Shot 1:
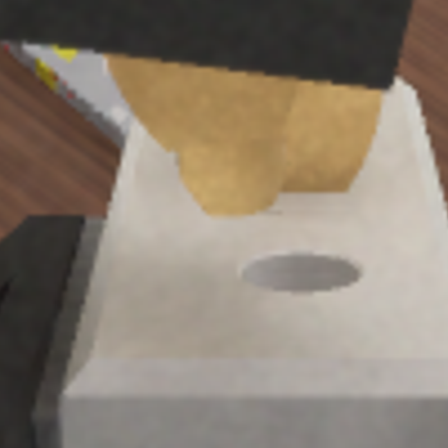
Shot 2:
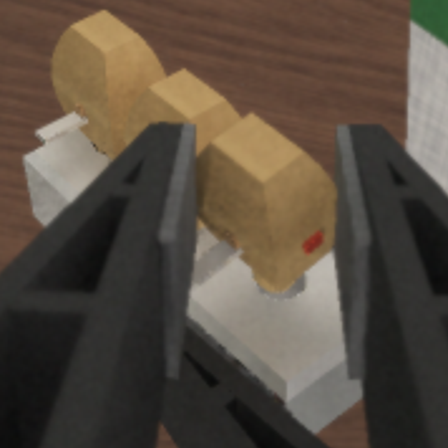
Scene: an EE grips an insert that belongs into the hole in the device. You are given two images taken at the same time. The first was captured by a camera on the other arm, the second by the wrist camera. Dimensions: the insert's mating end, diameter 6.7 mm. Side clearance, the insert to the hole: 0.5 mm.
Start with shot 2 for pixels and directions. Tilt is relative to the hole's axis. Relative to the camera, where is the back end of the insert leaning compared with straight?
Toward the camera
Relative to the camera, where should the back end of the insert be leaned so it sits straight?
Away from the camera
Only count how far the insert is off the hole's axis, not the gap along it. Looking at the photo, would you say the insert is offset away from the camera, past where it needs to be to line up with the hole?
No
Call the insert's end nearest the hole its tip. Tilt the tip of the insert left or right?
Left
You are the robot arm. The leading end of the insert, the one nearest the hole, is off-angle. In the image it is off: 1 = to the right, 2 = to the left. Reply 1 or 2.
1
